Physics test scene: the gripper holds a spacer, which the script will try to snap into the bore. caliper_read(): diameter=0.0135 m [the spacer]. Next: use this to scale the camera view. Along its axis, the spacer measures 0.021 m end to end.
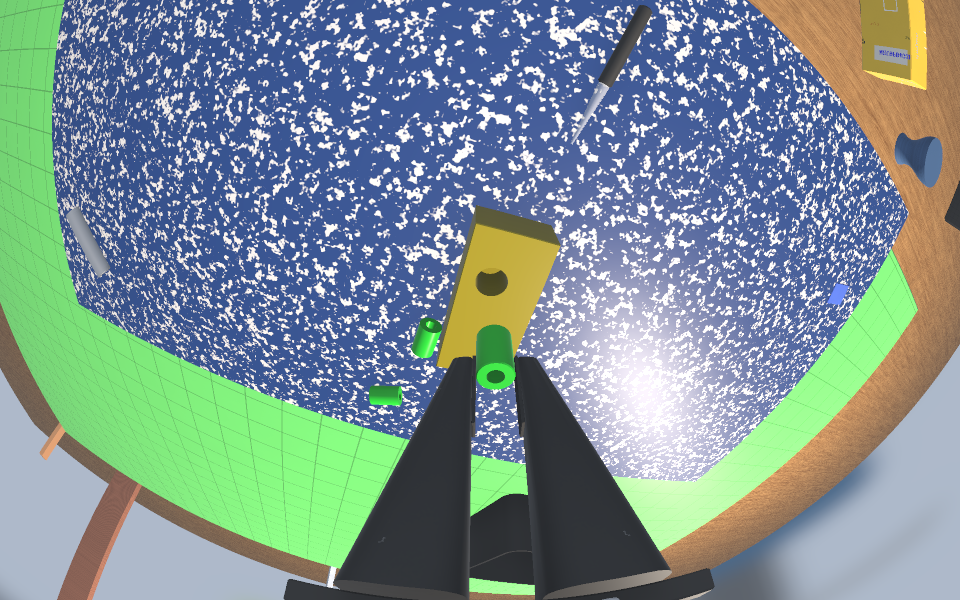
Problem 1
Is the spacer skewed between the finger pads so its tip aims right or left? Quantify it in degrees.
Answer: 0 degrees

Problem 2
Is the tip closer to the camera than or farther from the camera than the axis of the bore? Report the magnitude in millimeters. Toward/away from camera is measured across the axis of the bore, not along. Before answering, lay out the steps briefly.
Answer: Tip at [493, 338], bore at [491, 282]
Gap along the axis ≈ 41.5 mm
Pushed straight in, it lands at [491, 283]
Its miss has a component of 1.4 px farther from the camera
Scale that way ≈ 1.83 px/mm
Offset = 1.4 / 1.83 = 0.8 mm
So: 0.8 mm farther

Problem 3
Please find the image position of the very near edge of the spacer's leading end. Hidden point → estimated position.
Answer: [493, 324]

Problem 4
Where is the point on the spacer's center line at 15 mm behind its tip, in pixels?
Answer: [495, 365]

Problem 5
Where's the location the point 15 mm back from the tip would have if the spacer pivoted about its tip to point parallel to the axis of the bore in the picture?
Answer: [495, 365]

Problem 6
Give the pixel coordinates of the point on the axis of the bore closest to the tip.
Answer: [494, 337]

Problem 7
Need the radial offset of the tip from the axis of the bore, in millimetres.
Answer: 0.8
